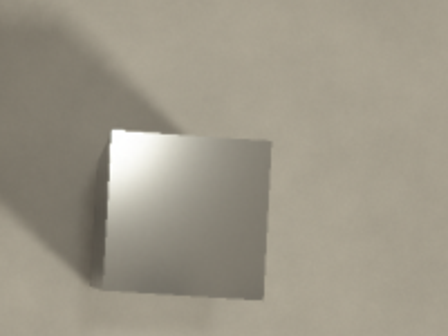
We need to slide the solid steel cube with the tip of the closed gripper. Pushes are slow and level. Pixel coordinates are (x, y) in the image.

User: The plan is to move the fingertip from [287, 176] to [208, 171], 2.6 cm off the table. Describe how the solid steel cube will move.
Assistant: It slides, and turns counterclockwise by about 15° (seen from above).
